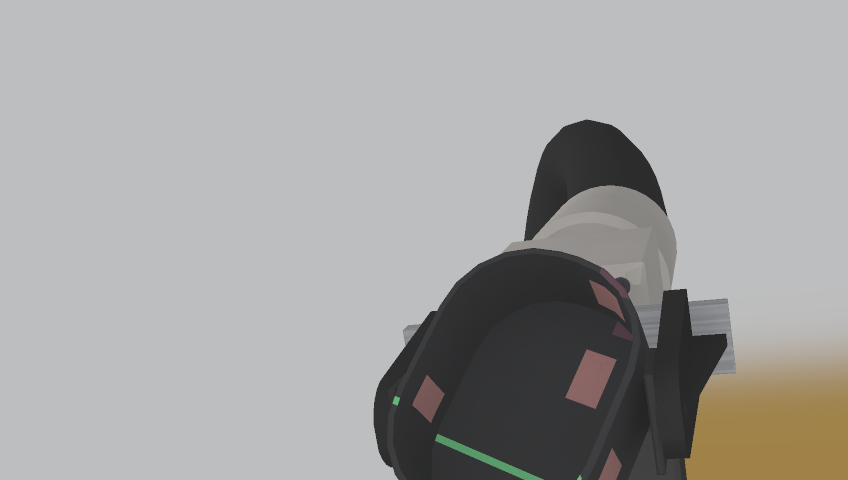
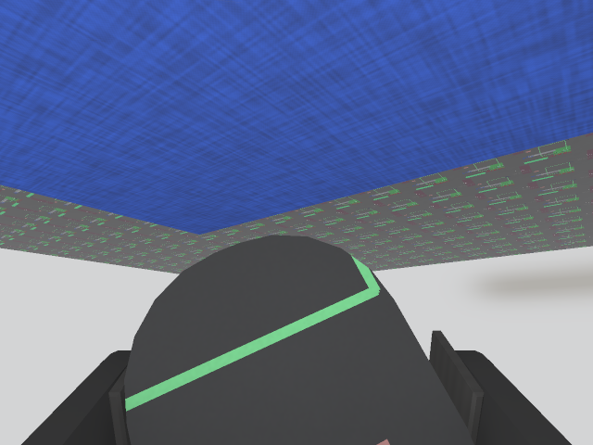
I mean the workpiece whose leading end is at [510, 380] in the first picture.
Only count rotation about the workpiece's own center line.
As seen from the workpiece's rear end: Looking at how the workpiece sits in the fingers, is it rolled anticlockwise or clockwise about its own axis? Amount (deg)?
anticlockwise, 24°
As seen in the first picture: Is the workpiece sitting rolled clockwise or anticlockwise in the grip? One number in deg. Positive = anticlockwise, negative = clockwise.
-24
